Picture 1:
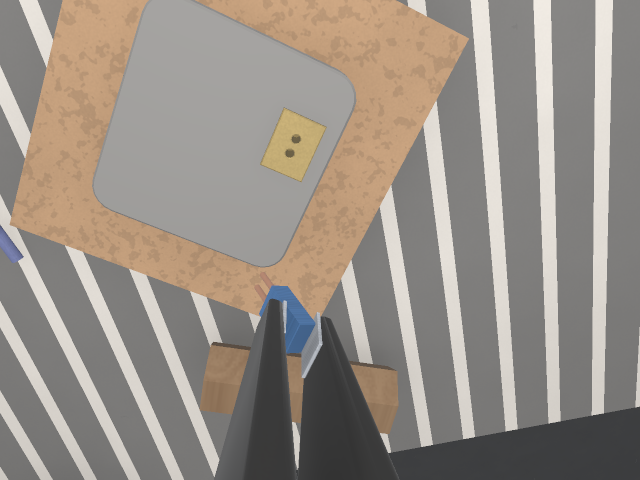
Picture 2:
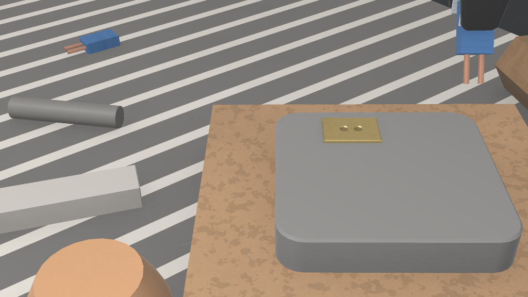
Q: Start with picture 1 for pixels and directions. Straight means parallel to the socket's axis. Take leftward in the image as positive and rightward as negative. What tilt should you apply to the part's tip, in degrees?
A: -29°
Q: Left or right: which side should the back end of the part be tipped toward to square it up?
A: Left
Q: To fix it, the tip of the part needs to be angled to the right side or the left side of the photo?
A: It needs to be angled to the right side.
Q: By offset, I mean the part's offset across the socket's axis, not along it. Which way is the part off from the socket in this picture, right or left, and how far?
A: Left, 6.2 mm
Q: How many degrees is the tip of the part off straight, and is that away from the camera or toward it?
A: 10°, toward the camera
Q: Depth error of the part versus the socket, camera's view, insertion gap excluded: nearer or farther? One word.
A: farther
